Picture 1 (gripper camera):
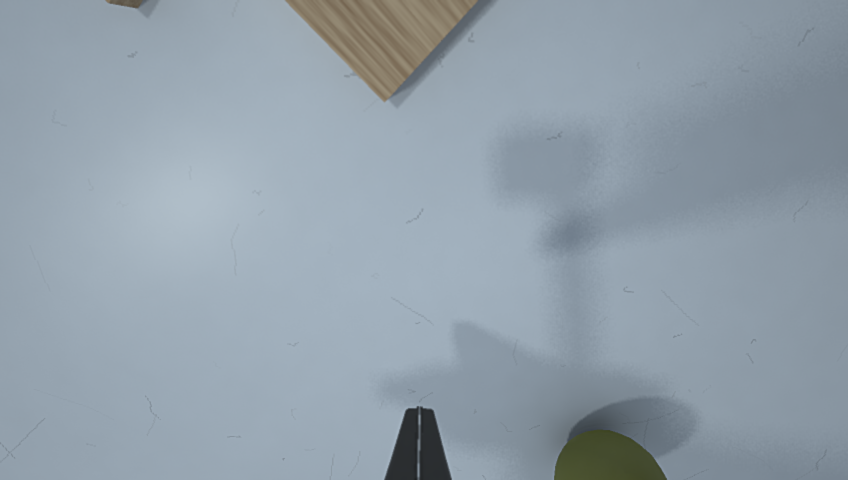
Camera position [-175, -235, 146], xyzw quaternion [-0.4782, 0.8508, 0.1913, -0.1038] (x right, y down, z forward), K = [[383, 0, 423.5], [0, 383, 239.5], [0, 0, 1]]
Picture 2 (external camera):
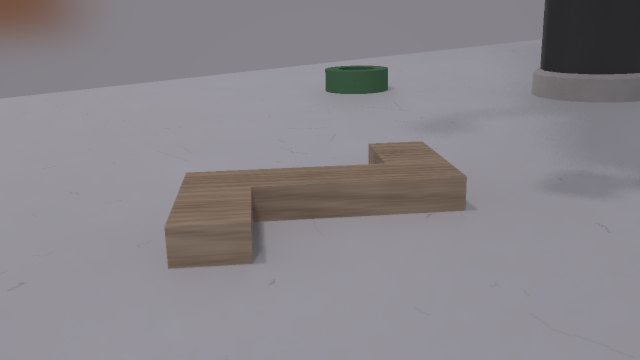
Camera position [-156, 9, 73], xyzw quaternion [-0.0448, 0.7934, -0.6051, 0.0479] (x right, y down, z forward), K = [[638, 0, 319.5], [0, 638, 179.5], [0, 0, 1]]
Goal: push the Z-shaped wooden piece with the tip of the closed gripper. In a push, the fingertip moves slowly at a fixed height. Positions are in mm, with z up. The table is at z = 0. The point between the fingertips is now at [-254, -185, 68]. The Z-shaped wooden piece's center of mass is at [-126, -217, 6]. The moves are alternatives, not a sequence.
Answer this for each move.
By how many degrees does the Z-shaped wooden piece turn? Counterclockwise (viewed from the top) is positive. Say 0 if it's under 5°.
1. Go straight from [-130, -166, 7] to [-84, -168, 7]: -23
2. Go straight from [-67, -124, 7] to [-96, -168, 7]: 0
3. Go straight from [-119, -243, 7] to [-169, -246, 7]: -15
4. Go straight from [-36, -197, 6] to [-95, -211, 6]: 0
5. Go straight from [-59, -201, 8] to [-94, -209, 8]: 0
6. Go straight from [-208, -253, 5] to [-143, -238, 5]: 10
